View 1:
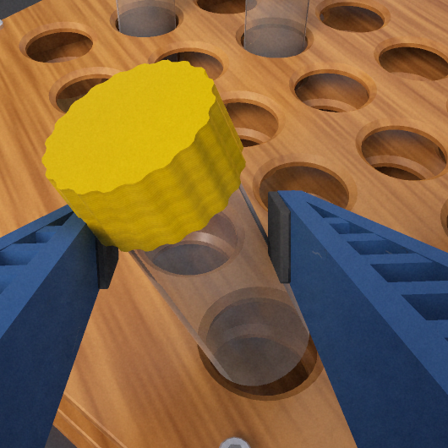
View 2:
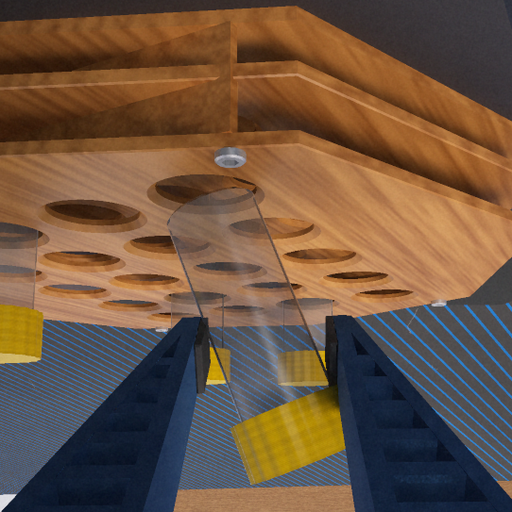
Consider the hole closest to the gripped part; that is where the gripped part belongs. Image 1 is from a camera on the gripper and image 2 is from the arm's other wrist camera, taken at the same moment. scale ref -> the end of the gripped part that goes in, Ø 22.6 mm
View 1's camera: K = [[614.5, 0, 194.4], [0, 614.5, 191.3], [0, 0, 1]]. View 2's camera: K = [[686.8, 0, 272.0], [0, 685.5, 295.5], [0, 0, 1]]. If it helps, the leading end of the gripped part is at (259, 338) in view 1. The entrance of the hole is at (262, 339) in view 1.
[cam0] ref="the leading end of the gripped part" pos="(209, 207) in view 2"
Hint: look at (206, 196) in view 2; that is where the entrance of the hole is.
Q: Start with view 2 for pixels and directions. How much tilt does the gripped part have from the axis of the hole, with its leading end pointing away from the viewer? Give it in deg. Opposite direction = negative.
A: 3
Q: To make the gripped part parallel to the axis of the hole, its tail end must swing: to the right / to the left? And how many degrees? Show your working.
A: Leading end at (209, 207)
50 mm back along its center line: (284, 399)
If it were straight, that would be at (207, 414)
The difference has a component of 76.7 px to the right
At about 4.33 px/mm, that's 76.7 / 4.33 = 17.7 mm
Its tail end leans asin(17.7 / 50) = 21° that way, so its leading end points to the left
Answer: 21° left
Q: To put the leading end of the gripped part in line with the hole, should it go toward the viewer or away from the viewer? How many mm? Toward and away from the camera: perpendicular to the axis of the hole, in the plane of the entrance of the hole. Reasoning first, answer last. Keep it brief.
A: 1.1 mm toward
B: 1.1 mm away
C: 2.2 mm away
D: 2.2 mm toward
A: View 2: leading end at (209, 207), hole at (206, 196)
View 1: leading end at (259, 338), hole at (262, 339)
Let g be the gap along the axis, d the offset away from view 2's camera, and s the offset to the right in view 2
s ≈ 0.8 mm
In view 2 it looks 2.8 mm out along the axis: 0.94 g + 0.34 d = 2.8
In view 1 it looks 0.1 mm out along the axis: 0.53 g + 0.84 d - 0.07 s = 0.1
Solving: g = 3.8 mm, d = -2.2 mm
Answer: C
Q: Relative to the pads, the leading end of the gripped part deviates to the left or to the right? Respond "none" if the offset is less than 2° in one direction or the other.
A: left
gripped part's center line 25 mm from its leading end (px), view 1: (219, 273)
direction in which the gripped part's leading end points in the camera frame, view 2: [-0.37, -0.91, 0.19]
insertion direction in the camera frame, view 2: [-0.01, -0.98, 0.20]
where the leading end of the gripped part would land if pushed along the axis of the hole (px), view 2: (209, 193)
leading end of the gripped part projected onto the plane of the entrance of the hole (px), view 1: (258, 347)
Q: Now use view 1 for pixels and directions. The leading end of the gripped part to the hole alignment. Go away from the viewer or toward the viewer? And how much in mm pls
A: 2.3 mm away
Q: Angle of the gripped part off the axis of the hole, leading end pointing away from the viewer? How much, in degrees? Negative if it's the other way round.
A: 4
